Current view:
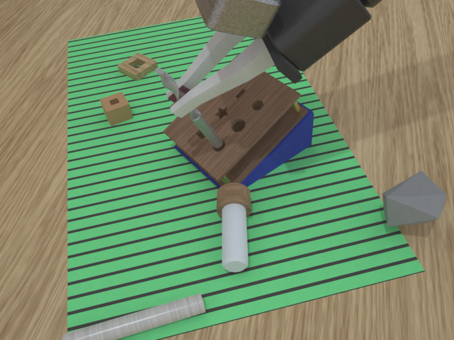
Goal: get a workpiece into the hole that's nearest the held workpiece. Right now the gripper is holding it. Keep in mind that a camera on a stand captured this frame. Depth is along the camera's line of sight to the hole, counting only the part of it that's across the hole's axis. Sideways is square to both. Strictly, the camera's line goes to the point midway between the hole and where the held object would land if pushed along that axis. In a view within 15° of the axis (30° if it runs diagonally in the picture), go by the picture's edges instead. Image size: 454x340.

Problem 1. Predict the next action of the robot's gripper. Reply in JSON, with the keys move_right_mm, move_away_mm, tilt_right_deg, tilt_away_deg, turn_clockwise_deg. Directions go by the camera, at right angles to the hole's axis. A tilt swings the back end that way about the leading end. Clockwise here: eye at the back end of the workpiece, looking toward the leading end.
{"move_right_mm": -0.4, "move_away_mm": 0.1, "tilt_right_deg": 0, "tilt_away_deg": 0, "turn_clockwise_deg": 0}
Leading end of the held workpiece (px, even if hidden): (218, 144)
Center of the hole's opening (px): (218, 145)
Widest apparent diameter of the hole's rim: 14 px
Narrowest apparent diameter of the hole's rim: 11 px
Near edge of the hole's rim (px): (222, 149)
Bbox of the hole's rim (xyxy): [212, 139, 225, 151]
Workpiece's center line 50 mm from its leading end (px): (190, 109)
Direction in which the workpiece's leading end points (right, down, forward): [0.37, 0.43, 0.82]
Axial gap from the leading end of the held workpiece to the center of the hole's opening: 2 mm
